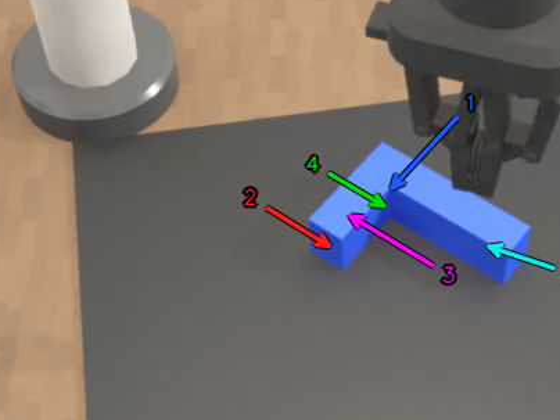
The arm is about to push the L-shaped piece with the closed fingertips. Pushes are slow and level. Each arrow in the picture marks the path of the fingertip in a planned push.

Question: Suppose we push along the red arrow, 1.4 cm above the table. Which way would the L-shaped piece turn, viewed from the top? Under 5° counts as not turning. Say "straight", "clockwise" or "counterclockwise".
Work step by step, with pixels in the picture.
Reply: The push goes from (267, 208) to (328, 245).
In the picture, it goes mostly right.
The center of mass is at (413, 214).
The push's line passes below the center of mass.
Pushing right, below the center of mass, turns it counterclockwise.
Answer: counterclockwise
